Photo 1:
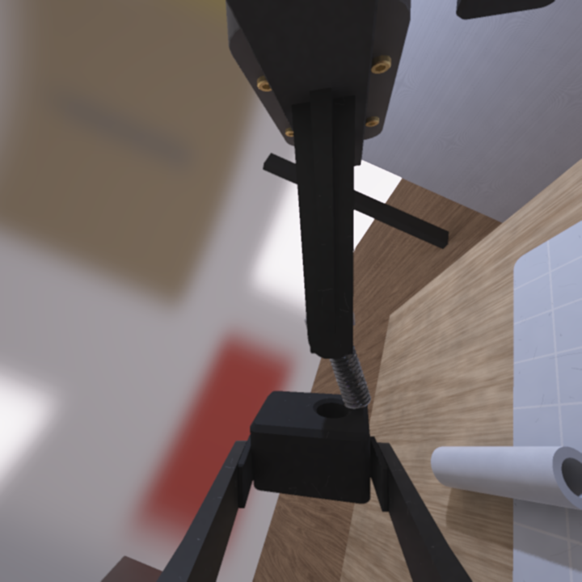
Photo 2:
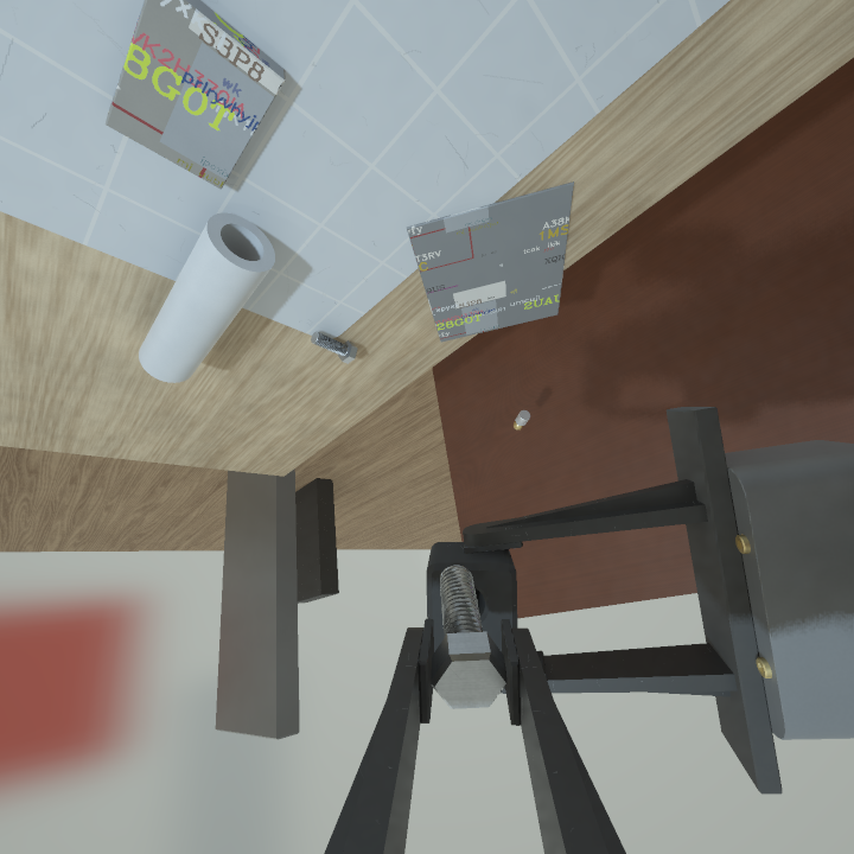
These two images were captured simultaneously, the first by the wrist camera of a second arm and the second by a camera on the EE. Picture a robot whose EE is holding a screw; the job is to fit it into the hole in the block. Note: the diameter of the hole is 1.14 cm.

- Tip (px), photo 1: [357, 401]
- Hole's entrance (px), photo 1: [332, 407]
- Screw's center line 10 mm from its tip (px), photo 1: [349, 376]
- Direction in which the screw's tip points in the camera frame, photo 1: [0.33, 0.93, 0.16]
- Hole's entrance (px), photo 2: [466, 605]
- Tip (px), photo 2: [455, 578]
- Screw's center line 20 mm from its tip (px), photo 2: [462, 628]
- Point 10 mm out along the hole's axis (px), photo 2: [466, 622]
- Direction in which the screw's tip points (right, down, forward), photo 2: [-0.03, -0.31, 0.95]
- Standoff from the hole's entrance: 1.4 mm
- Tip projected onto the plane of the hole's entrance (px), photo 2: [455, 576]
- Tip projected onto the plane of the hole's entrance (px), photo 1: [358, 405]
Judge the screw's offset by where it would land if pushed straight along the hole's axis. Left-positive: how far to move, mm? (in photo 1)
9.1 mm
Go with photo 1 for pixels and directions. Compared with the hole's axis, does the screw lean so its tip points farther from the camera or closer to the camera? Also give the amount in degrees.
5 degrees farther
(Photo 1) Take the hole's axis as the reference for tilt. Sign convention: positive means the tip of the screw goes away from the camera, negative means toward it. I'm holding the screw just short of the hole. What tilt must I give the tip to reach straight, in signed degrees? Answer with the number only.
-5
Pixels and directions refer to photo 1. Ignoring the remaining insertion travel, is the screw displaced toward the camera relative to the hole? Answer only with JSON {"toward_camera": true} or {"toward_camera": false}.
{"toward_camera": false}
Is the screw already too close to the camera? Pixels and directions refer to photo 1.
No
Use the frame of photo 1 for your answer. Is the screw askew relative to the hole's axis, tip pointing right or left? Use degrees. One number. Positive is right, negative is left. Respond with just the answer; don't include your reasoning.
16
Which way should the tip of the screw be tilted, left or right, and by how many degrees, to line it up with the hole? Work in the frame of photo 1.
Left, 16 degrees
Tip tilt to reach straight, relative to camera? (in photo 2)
16° away from the camera.
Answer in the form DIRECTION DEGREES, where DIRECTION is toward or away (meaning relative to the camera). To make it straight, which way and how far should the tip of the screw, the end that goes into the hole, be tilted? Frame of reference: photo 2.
away 16
